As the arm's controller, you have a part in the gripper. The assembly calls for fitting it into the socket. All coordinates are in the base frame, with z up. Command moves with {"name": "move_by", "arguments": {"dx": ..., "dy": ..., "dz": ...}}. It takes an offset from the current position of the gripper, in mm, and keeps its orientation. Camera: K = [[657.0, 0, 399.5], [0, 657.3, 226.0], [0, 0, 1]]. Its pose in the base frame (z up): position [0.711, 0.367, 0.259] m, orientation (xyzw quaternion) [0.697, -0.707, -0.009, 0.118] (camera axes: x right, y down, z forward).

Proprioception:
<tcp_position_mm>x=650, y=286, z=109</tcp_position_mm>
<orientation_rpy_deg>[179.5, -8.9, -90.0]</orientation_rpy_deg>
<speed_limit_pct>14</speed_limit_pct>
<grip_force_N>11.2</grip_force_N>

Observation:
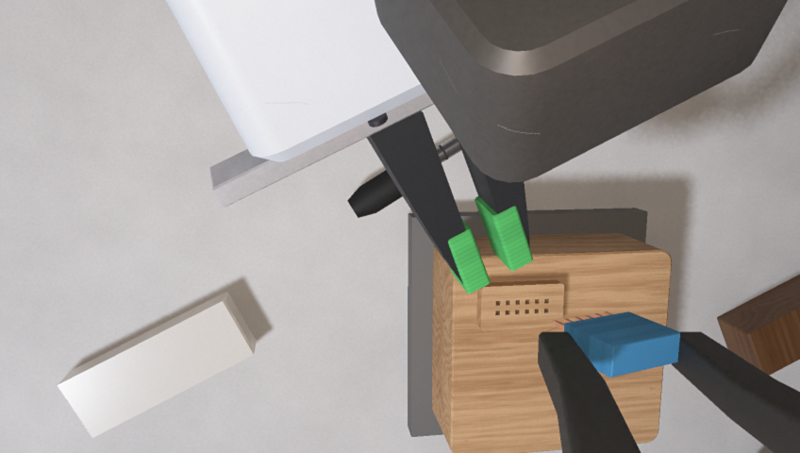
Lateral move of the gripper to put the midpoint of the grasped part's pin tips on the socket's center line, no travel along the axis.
{"name": "move_by", "arguments": {"dx": -9, "dy": 0, "dz": 0}}
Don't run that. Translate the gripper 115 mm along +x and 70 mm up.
{"name": "move_by", "arguments": {"dx": 115, "dy": 0, "dz": 70}}
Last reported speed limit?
14%
